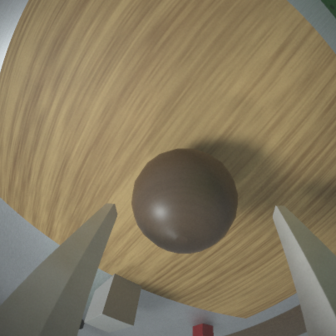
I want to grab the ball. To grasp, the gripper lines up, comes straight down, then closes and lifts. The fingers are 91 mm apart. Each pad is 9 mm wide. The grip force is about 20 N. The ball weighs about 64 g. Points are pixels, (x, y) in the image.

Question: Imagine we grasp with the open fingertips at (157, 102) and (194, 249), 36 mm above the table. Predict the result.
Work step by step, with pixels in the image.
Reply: Way in: clear.
The fingers overlap it by 22 mm from their tips.
Width at the pads: 56 mm
Once gripped, the pads press on it about 10° from head-on.
Weight: about 64 g
Center of mass: (184, 200), 0 mm horizontally from the middle of where it's gripped
The pads can hold that.
Answer: It's held firmly, and lifts cleanly.
